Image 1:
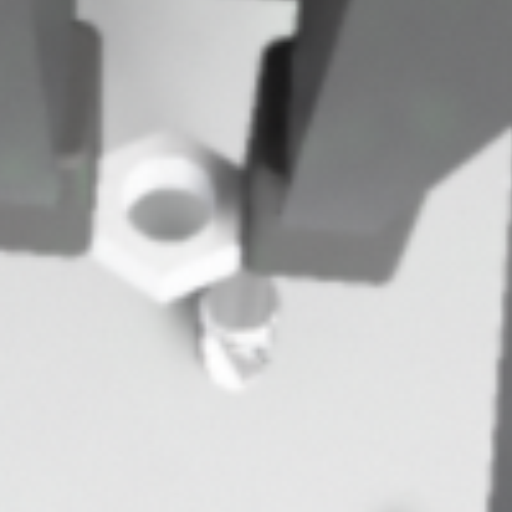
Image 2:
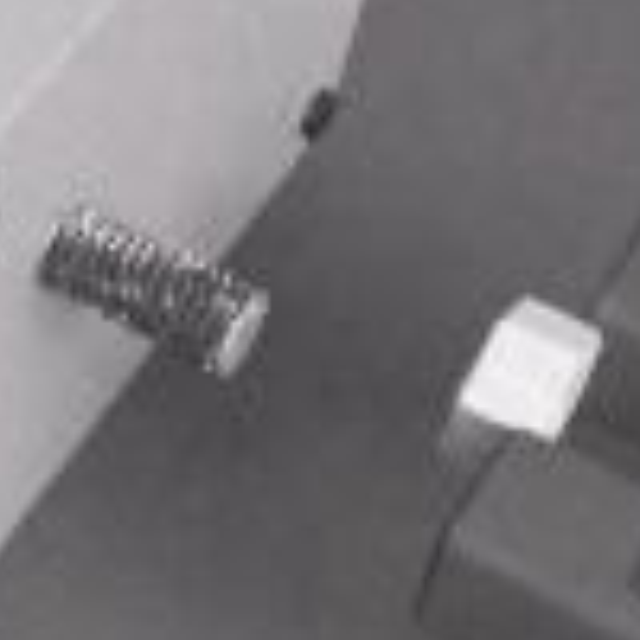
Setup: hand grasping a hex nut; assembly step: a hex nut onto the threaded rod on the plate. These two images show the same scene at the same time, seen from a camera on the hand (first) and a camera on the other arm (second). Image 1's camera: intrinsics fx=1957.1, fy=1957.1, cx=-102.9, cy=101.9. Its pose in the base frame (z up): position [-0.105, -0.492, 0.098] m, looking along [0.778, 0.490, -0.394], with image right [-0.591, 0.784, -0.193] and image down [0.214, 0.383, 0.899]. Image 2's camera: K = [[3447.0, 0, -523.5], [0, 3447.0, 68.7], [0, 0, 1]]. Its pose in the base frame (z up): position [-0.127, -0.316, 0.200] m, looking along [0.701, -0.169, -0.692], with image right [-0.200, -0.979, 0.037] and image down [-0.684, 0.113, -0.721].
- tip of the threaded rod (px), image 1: [241, 301]

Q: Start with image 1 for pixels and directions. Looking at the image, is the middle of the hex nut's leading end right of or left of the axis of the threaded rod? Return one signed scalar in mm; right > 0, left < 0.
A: -6

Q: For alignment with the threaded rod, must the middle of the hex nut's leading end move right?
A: yes
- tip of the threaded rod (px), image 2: [245, 336]
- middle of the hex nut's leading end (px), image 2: [478, 375]

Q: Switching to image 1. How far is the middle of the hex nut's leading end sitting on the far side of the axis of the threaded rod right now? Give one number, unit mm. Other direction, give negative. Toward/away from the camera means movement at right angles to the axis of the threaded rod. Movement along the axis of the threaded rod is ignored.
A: 0

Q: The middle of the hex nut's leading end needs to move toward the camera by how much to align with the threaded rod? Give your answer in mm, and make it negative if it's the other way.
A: 0
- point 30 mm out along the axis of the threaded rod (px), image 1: [268, 141]
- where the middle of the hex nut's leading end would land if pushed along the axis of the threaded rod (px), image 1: [164, 286]
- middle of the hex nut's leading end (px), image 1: [167, 227]
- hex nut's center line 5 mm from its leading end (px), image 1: [168, 200]
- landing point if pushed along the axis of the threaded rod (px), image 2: [287, 281]
